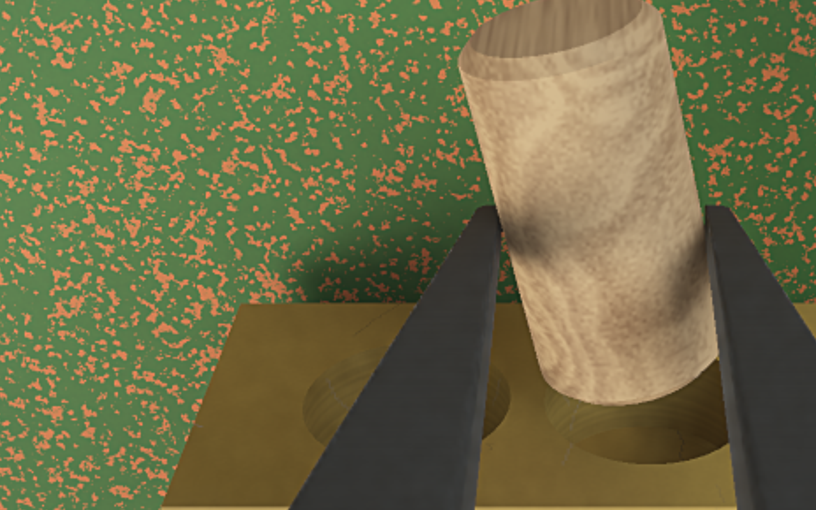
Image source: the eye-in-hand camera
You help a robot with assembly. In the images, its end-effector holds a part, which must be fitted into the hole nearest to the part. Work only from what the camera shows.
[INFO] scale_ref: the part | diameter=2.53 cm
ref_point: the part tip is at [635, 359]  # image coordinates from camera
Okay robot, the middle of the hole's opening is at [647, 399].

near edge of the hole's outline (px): [647, 464]
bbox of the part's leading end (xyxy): [558, 317, 712, 405]
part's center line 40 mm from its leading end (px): [571, 88]
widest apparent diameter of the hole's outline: 206 px
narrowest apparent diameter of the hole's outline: 121 px
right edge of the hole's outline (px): [751, 402]
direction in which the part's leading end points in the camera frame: [0.21, 0.87, 0.44]
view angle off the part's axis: 58°
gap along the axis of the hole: 7.4 mm
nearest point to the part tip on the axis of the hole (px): [648, 354]
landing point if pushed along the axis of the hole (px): [634, 404]
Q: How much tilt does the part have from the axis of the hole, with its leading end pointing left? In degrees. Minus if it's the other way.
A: -12
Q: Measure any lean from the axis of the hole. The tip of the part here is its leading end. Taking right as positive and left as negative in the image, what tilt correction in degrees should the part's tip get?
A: -12°
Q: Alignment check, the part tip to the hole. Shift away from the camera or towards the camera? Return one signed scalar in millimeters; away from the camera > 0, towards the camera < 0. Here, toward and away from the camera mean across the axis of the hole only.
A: 1.1
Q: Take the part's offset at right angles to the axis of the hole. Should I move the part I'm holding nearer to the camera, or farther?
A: I should move it farther.
